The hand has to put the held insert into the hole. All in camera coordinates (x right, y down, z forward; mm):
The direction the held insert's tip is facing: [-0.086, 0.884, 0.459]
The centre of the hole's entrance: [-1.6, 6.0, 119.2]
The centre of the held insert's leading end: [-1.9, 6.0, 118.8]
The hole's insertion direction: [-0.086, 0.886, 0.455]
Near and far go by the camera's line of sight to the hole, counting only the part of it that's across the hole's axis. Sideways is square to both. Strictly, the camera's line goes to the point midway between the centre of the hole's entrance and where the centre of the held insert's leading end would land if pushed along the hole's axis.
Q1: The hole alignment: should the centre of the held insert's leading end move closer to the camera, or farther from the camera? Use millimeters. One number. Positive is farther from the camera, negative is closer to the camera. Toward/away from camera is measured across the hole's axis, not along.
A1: 0

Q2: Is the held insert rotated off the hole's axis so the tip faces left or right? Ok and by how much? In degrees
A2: 0°

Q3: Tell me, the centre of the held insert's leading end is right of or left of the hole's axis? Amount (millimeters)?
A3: 0 mm

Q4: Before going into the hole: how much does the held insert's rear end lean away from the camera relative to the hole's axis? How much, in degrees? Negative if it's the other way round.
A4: 0
